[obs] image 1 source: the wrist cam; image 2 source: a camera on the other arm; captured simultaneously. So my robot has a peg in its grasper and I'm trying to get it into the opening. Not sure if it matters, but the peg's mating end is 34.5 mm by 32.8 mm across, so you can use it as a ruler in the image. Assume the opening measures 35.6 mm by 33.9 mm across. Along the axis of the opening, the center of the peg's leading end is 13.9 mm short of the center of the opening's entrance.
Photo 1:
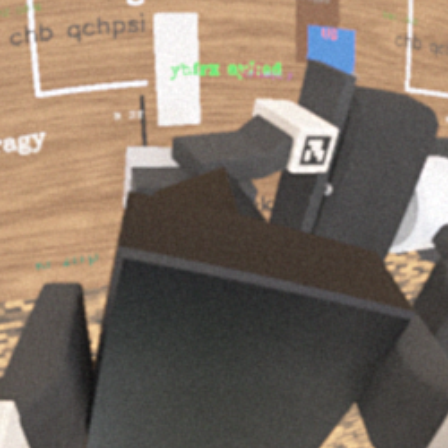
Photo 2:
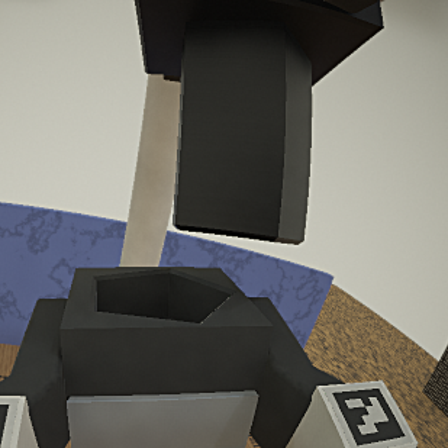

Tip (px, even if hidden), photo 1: (205, 218)
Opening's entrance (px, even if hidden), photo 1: (190, 242)
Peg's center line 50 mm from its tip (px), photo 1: (222, 324)
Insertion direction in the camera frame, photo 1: [-0.19, -0.70, 0.69]
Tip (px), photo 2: (233, 235)
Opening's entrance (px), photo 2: (158, 290)
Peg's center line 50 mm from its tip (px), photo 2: (242, 44)
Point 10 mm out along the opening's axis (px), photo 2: (159, 250)
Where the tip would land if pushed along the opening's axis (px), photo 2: (228, 290)
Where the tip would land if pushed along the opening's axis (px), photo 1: (196, 197)
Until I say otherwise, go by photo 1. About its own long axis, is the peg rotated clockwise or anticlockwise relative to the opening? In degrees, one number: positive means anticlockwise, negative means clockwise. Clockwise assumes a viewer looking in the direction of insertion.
-8.4
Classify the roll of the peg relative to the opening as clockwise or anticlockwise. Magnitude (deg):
Clockwise, 8.4°
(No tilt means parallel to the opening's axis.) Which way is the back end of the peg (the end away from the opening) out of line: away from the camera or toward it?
Toward it
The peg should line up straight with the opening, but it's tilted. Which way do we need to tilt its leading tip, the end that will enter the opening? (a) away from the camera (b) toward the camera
b
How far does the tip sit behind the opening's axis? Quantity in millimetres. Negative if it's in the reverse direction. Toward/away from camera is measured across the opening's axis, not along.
-16
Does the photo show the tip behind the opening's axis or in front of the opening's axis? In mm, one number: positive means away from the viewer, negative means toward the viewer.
-16
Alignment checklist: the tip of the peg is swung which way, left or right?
right
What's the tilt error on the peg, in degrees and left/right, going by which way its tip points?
6.4° right
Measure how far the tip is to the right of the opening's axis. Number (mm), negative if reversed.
7
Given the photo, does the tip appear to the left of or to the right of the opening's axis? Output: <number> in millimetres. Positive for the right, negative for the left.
7
